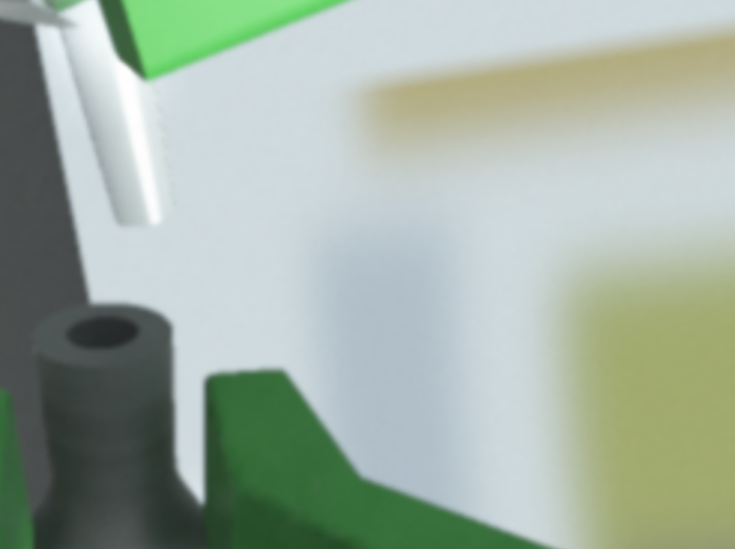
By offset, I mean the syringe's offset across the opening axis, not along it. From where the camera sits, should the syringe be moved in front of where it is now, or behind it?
behind

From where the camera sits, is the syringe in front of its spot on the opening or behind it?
in front

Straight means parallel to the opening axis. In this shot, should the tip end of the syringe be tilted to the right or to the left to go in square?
It should be tilted to the left.

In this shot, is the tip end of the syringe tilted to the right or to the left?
It's tilted to the right.

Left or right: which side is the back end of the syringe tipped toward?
Left

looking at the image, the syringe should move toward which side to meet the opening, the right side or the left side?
the left side

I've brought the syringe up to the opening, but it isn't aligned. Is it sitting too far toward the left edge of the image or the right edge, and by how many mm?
The right edge, 4.1 mm

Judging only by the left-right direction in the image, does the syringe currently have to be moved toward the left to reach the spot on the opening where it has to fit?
Yes
